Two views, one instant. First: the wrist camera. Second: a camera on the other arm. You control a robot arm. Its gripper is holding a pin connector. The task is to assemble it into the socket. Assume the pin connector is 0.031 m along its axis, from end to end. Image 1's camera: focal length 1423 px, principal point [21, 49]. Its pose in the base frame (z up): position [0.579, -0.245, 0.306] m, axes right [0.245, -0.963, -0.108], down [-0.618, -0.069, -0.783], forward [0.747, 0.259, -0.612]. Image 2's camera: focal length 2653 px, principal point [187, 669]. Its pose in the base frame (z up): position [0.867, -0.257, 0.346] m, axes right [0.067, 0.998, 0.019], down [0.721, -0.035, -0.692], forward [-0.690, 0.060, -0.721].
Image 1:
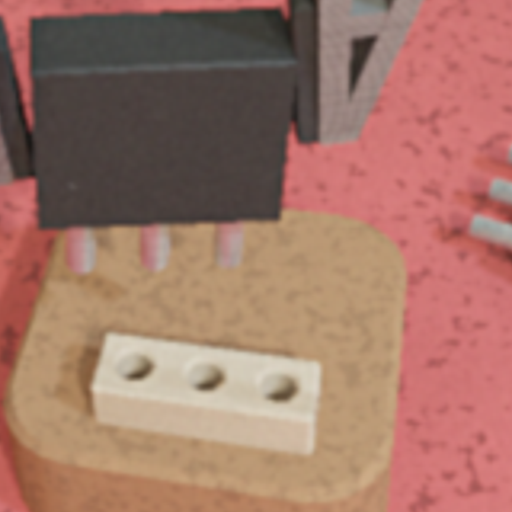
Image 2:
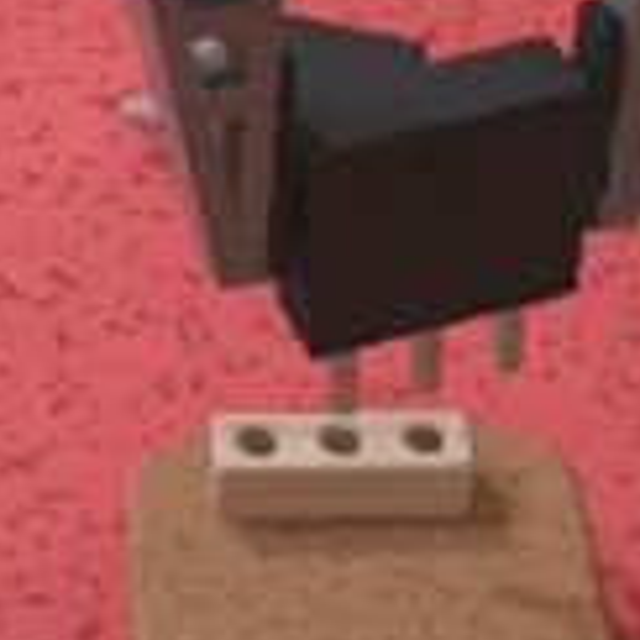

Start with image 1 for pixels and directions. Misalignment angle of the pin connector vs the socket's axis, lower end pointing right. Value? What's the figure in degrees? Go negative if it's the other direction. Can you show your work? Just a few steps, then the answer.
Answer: Lower end at [154, 259]
30 mm back along its center line: [158, 46]
If it were straight, that would be at [138, 44]
The difference has a component of 20.6 px right
At about 10.42 px/mm, that's 20.6 / 10.42 = 2.0 mm
Its back end leans asin(2.0 / 30) = 4° that way, so its lower end points left
Final answer: -4

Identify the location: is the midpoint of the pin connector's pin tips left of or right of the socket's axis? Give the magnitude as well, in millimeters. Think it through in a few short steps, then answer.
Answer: Lower end at [154, 259], socket at [205, 374]
Gap along the axis ≈ 11.3 mm
Pushed straight in, it lands at [159, 328]
Its miss has a component of 43.2 px left
Scale that way ≈ 8.96 px/mm
Offset = 43.2 / 8.96 = 4.8 mm
Final answer: Left, 4.8 mm

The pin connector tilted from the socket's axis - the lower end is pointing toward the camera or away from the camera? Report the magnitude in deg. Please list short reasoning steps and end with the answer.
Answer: If it were straight, the pin connector would be seen about 43° from end-on
It's seen about 43° from end-on
Its back end leans 43 - 43 = 0°
Final answer: 0°

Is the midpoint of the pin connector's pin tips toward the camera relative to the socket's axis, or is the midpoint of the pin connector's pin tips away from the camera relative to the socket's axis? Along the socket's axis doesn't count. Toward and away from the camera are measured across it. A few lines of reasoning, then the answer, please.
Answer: Image 1: lower end at [154, 259], socket at [205, 374]
Image 2: lower end at [424, 384], socket at [342, 438]
Let g be the gap along the axis, d the offset away from image 1's camera, and s the offset to the right in image 1
s ≈ -4.8 mm
In image 1 it looks 12.3 mm out along the axis: 0.63 g + 0.78 d + 0.02 s = 12.3
In image 2 it looks 5.5 mm out along the axis: 0.75 g - 0.61 d - 0.24 s = 5.5
Solving: g = 11.3 mm, d = 6.8 mm
Final answer: Away

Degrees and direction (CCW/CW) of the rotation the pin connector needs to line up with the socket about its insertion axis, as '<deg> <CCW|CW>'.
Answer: 16 CW

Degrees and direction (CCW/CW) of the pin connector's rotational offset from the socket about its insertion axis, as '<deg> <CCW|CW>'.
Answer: 16 CCW
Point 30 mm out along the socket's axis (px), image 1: [196, 175]
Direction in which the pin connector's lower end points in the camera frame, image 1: [0.04, 0.78, 0.63]
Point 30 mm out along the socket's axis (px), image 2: [364, 176]
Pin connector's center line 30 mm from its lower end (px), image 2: [430, 103]
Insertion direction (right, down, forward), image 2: [-0.02, 0.69, 0.72]
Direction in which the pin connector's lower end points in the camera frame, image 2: [0.05, 0.69, 0.72]
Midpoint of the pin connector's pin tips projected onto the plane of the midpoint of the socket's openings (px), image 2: [414, 477]
